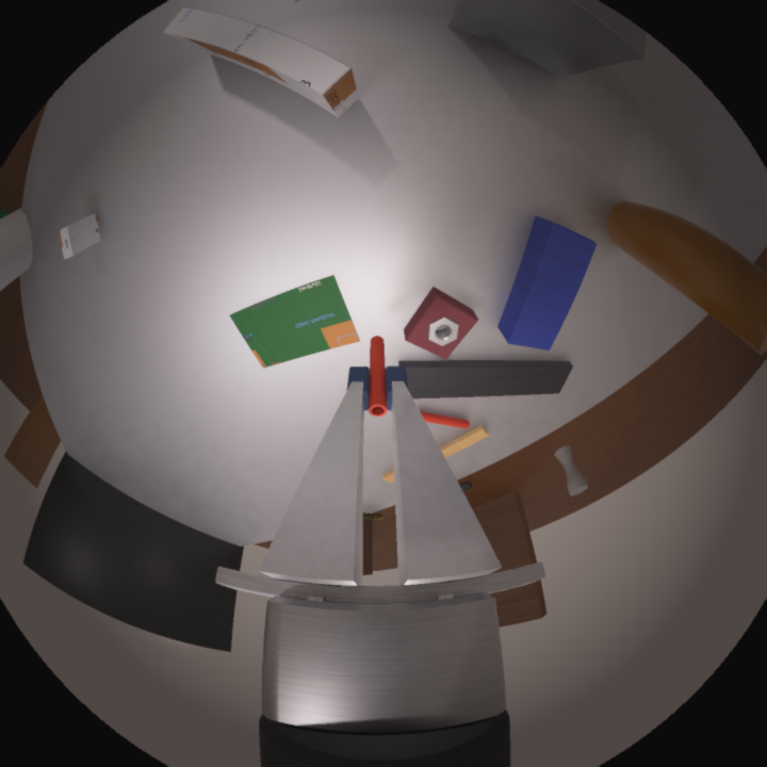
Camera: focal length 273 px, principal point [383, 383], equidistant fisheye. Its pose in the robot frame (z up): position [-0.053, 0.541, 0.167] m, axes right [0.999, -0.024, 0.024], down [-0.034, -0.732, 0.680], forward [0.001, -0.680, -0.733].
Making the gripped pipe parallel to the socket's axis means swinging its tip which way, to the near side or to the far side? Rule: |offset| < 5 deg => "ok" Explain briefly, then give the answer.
Tip at [377, 341]
50 mm back along its center line: [377, 400]
If it were straight, that would be at [377, 400]
The difference has a component of 0.0 px to the far side
At about 1.47 px/mm, that's 0.0 / 1.47 = 0.0 mm
Its tail end leans asin(0.0 / 50) = 0° that way
=> ok
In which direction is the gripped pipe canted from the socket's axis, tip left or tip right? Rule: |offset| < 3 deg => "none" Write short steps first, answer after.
Tip at [377, 341]
50 mm back along its center line: [377, 400]
If it were straight, that would be at [377, 400]
The difference has a component of 0.0 px right
At about 2.05 px/mm, that's 0.0 / 2.05 = 0.0 mm
Its tail end leans asin(0.0 / 50) = 0° that way
=> none
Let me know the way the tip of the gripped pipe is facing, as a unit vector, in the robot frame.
[0.00, 0.00, -1.00]
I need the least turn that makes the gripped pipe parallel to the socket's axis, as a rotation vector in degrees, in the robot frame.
[0, 0, 0]
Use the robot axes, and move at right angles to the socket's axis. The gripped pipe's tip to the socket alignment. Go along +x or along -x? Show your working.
Move right ≈ 42.9 mm, along [0.98, 0.19, 0.00]
Move to the far side ≈ 8.0 mm, along [0.19, -0.98, 0.00]
x: 42.9 × 0.98 + 8.0 × 0.19 = 43.6 mm
=> +x
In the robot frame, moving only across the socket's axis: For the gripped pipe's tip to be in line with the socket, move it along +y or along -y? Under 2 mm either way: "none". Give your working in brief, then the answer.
Move right ≈ 42.9 mm, along [0.98, 0.19, 0.00]
Move to the far side ≈ 8.0 mm, along [0.19, -0.98, 0.00]
y: 42.9 × 0.19 + 8.0 × -0.98 = 0.3 mm
=> none
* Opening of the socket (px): [443, 332]
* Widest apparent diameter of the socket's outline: 16 px
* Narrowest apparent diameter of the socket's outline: 13 px
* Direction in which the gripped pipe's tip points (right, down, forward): [-0.02, -0.68, 0.73]
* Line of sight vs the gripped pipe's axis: 34 deg
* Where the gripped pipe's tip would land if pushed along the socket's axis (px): [377, 334]
